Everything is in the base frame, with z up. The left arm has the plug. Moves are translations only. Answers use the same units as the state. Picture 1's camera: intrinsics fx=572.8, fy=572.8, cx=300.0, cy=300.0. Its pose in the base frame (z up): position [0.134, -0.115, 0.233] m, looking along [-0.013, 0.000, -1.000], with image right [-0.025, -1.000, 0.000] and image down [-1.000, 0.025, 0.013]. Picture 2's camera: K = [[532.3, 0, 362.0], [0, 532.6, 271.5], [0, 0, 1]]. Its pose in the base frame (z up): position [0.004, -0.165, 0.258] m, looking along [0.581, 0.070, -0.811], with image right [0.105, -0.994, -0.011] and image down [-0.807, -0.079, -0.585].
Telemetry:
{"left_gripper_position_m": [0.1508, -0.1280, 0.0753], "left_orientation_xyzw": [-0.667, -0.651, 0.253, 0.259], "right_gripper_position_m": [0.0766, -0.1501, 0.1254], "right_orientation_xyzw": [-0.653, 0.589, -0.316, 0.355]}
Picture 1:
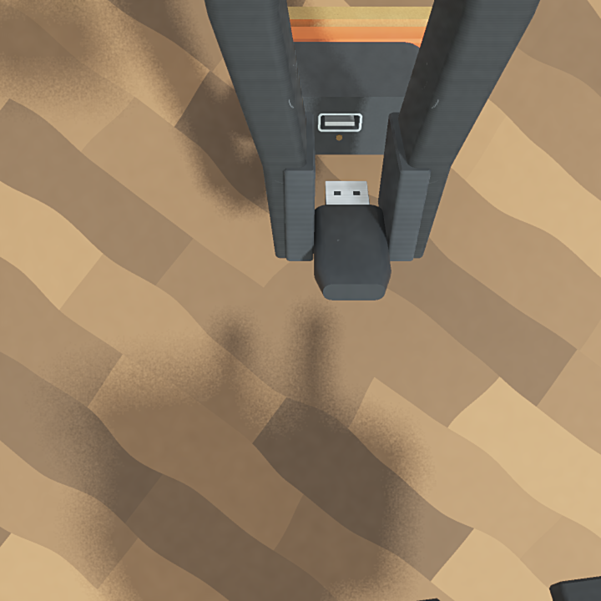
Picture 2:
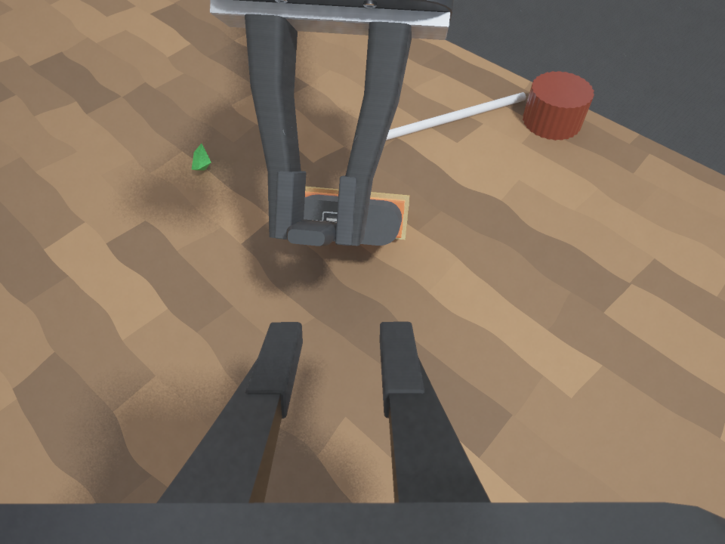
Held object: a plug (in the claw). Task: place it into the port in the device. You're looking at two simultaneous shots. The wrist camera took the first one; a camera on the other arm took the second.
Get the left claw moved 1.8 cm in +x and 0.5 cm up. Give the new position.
[0.1688, -0.1280, 0.0803]
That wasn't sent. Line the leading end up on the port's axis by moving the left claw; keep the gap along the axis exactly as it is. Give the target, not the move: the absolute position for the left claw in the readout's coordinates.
[0.1507, -0.1280, 0.0752]
